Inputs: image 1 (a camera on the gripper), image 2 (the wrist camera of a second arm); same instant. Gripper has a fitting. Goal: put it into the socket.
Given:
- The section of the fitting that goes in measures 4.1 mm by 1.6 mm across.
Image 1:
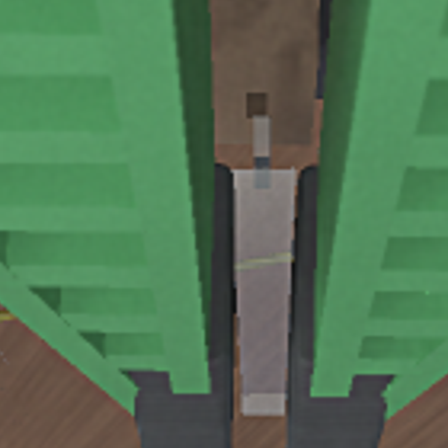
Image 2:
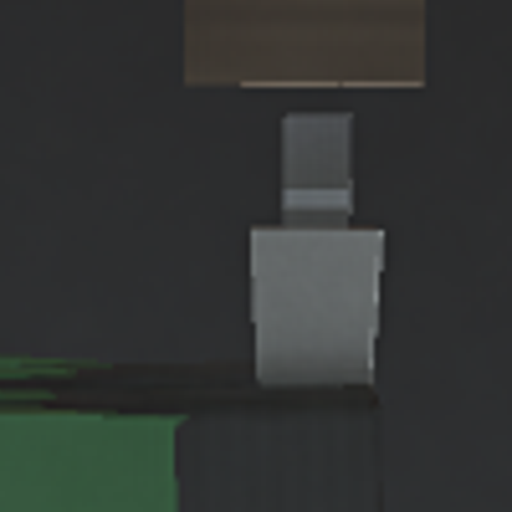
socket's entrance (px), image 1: (256, 105)
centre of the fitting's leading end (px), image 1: (261, 127)
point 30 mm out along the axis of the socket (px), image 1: (248, 378)
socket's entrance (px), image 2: (304, 85)
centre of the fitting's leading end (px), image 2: (317, 115)
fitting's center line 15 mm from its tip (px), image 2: (314, 352)
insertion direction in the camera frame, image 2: [0.01, -0.99, -0.11]
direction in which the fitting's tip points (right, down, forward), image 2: [0.01, -1.00, -0.08]
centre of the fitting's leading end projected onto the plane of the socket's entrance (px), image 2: (318, 85)
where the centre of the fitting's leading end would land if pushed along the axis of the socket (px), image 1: (262, 110)
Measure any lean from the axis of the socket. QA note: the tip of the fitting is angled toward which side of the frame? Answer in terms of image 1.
Left
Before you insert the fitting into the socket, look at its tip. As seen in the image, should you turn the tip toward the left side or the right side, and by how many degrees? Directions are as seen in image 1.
The right side, 2 degrees
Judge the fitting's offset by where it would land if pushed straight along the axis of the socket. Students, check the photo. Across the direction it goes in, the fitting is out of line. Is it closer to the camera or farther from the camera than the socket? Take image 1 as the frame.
Farther
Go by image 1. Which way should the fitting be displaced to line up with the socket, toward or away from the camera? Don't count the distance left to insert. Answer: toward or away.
toward
